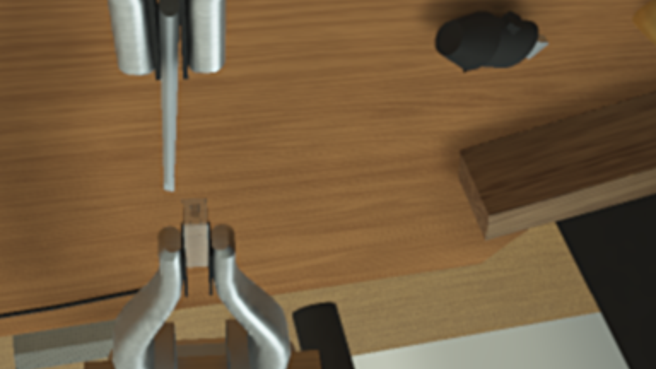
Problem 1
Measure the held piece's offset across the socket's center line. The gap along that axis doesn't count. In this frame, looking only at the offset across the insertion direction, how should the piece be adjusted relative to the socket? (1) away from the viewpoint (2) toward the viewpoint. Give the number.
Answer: 1

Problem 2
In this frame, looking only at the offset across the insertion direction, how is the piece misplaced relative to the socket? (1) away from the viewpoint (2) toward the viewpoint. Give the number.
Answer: 2

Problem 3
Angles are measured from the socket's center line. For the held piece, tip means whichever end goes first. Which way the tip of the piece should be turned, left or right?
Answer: It should be turned to the right.

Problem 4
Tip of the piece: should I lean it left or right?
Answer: Right.

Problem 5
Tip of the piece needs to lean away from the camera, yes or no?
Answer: No

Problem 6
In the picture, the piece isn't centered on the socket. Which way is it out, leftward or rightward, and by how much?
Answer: Leftward, 5.8 mm
